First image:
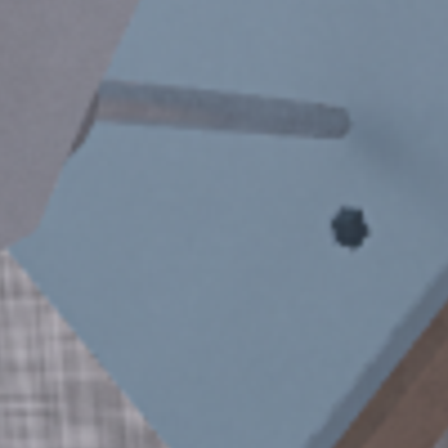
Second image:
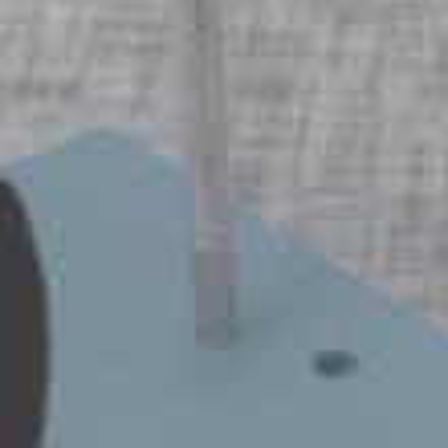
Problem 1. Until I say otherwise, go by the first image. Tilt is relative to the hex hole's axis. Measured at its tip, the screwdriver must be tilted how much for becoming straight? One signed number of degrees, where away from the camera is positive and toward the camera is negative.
-13°
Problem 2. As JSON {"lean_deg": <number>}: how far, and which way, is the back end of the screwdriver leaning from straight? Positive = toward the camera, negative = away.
{"lean_deg": 13}
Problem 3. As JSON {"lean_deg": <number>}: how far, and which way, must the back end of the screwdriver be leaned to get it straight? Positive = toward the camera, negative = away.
{"lean_deg": -13}
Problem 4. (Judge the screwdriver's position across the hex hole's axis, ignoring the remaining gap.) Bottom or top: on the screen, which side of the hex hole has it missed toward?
top
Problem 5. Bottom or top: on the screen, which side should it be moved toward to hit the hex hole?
bottom
